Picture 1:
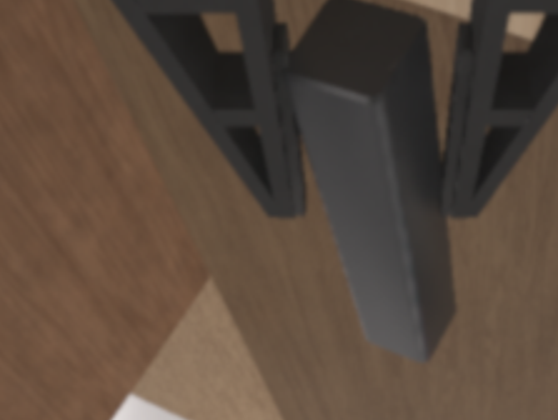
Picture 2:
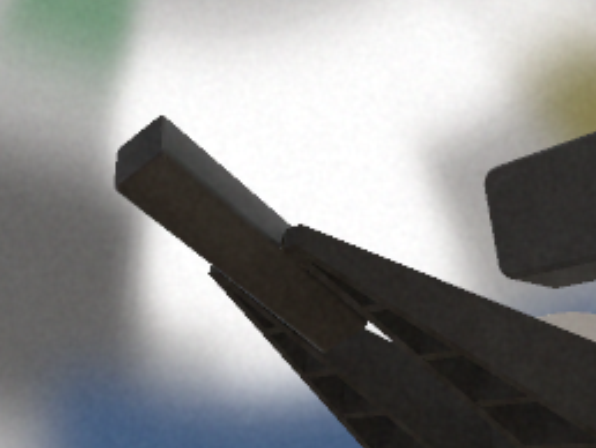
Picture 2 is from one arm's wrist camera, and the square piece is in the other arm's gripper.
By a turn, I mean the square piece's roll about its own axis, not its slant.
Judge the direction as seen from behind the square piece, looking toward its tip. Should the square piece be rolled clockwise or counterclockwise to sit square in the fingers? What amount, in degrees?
Counterclockwise, 28 degrees
